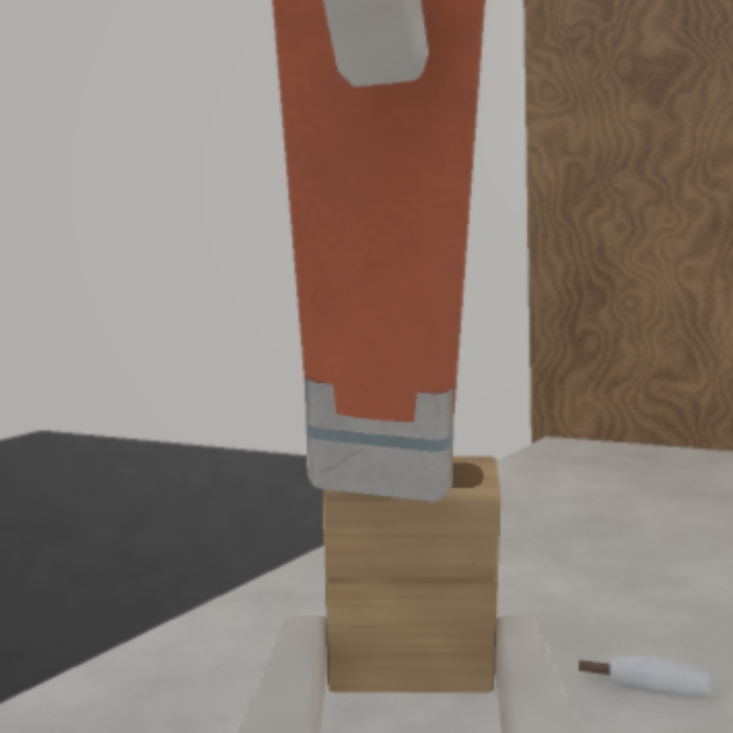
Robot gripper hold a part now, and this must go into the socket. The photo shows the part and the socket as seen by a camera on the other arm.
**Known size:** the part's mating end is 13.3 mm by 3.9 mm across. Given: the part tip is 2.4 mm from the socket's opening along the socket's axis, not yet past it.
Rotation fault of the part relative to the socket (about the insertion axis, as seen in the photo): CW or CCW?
CW
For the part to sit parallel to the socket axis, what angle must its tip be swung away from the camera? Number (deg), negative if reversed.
0.0
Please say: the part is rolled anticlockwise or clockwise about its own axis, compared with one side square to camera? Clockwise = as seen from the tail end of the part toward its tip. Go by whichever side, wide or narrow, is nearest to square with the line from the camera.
Clockwise
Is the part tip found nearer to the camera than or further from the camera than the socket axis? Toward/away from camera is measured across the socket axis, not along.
Nearer
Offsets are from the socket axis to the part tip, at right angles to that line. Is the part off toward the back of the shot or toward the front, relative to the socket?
Toward the front
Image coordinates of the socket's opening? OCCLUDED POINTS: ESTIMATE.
(412, 475)
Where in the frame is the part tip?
(379, 483)
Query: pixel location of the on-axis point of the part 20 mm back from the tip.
(378, 286)
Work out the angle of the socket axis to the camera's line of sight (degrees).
55.2
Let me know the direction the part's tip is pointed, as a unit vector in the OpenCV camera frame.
[-0.01, 0.93, 0.36]
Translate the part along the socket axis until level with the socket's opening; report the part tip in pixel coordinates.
(380, 504)
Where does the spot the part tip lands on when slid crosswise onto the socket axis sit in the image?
(412, 454)
